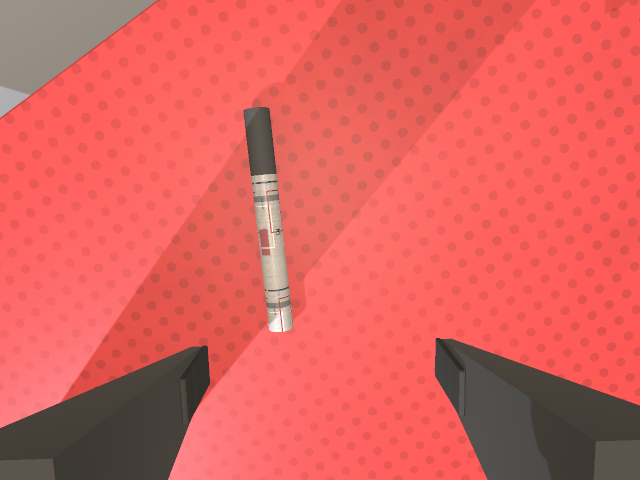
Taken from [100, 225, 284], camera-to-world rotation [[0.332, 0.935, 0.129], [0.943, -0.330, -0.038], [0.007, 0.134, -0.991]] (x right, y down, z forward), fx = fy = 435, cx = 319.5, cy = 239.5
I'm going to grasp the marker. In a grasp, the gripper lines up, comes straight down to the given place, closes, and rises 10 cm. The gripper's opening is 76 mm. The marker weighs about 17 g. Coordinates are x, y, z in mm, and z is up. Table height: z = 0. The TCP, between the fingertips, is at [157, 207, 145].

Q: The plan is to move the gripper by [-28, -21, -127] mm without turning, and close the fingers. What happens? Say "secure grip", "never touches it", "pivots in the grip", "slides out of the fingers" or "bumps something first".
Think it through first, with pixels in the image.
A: Open fingertips: [211, 248] and [333, 245]
Their height above the table: 18 mm
Way in: clear.
Between the pads: nothing. They close 2 mm short of it.
Answer: never touches it

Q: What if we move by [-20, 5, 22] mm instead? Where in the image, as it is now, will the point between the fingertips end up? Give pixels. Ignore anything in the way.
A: [317, 324]

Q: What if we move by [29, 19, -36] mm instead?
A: [386, 373]

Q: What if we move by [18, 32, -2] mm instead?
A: [427, 374]

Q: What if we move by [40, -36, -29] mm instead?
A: [271, 446]
